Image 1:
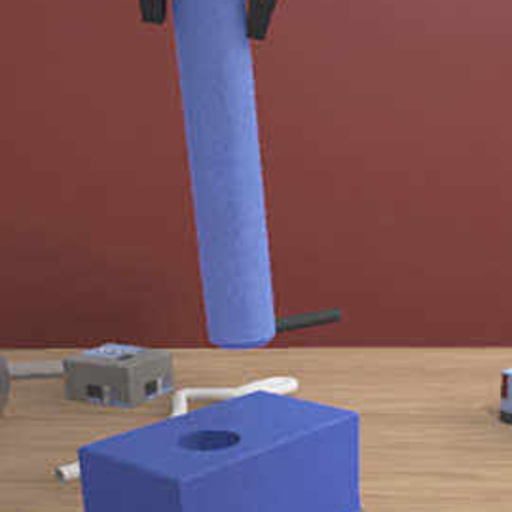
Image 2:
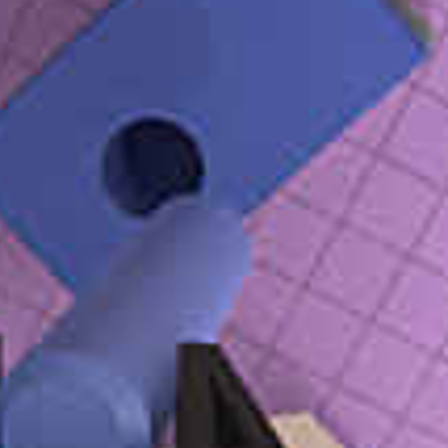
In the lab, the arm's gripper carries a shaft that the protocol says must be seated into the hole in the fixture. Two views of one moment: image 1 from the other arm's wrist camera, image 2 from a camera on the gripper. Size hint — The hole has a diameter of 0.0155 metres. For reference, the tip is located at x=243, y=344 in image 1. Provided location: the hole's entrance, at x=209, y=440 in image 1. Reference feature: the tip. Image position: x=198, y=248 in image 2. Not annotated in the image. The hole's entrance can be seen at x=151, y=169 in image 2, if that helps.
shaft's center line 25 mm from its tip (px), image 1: x=232, y=234
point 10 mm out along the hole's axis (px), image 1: x=206, y=400
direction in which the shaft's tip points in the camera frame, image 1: [0.05, 0.94, 0.33]
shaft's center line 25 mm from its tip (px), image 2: x=169, y=289
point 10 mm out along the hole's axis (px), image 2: x=143, y=181
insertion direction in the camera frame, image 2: [0.18, -0.28, 0.94]
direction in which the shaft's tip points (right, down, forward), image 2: [0.22, -0.27, 0.94]
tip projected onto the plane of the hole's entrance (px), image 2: x=213, y=212
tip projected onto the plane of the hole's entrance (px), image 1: x=248, y=446
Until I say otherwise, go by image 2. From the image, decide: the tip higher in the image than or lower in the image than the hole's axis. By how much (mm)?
6 mm lower
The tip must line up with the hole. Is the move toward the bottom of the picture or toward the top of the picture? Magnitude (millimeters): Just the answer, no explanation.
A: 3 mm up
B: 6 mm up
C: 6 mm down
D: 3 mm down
B
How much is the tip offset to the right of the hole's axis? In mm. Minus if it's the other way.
9
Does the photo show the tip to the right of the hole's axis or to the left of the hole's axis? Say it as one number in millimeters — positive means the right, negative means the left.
9
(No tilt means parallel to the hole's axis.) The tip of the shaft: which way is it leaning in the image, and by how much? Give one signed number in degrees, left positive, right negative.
-3°
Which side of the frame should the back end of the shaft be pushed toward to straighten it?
Right
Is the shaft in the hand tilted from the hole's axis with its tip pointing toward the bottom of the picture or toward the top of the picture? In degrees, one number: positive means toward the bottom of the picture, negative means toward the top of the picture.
0
